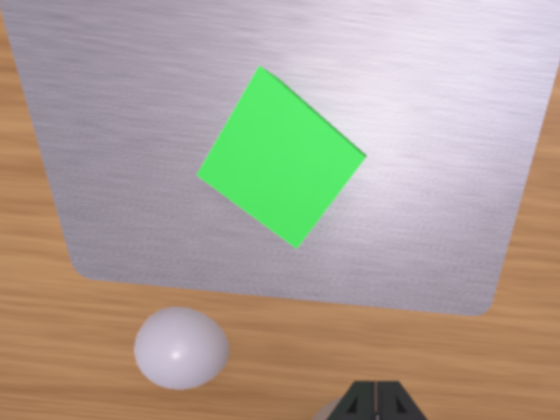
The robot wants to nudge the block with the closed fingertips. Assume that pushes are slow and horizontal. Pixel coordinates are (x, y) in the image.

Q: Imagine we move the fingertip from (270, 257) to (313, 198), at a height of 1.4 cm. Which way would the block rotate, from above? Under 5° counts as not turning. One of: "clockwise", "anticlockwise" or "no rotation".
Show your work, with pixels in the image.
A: In the image, it goes mostly up.
The center of mass is at (287, 164).
The push's line passes right of the center of mass.
Pushing up, right of the center of mass, turns it counterclockwise.
Answer: anticlockwise
